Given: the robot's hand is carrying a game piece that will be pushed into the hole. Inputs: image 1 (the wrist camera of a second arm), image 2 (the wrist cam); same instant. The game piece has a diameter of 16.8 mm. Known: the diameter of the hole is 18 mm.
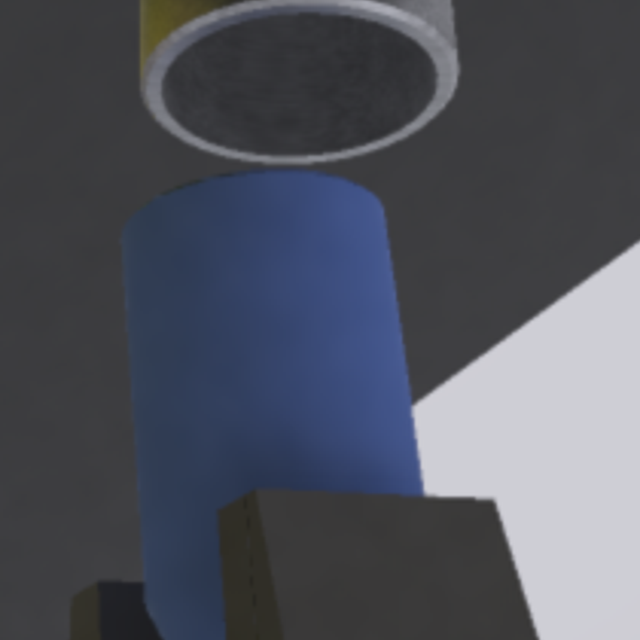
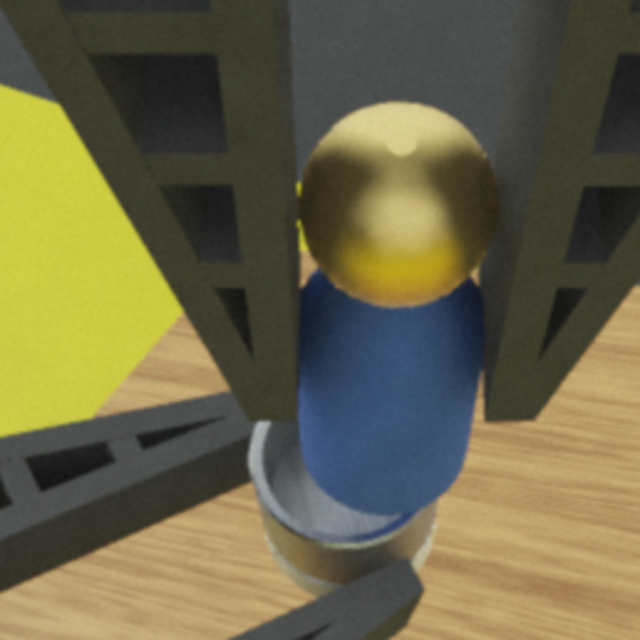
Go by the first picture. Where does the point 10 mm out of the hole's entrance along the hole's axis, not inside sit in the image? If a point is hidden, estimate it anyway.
[307, 228]
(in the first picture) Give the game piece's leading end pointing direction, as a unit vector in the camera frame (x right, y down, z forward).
[-0.10, -0.88, 0.47]
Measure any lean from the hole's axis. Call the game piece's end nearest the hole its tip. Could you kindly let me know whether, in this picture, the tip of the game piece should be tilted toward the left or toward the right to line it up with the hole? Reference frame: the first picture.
The tip should be tilted toward the right.
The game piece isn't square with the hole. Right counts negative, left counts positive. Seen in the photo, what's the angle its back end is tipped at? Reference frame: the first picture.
-4°
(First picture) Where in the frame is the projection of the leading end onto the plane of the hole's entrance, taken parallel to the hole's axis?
[248, 113]
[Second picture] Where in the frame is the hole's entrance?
[345, 454]
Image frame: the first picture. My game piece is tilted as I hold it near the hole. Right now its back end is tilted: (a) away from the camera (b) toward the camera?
a
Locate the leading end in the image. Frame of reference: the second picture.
[384, 441]
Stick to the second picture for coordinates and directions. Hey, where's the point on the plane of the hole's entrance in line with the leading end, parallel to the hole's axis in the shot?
[384, 469]
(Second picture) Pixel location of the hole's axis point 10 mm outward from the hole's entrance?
[343, 419]
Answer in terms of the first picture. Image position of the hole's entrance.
[299, 89]
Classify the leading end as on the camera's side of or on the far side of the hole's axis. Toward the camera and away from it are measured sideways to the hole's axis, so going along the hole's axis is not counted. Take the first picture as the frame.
far side
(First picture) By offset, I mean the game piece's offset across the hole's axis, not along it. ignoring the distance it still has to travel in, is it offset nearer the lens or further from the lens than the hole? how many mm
further from the lens, 2.7 mm
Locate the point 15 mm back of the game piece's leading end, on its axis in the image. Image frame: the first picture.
[276, 452]
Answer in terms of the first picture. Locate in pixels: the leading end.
[252, 222]
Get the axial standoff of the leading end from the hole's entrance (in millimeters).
8.0 mm
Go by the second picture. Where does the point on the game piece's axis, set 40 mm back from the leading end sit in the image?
[398, 202]
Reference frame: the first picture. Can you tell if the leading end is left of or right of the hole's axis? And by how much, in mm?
left, 3.4 mm
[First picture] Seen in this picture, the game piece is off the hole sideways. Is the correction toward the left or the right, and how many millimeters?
Toward the right, 3.4 mm
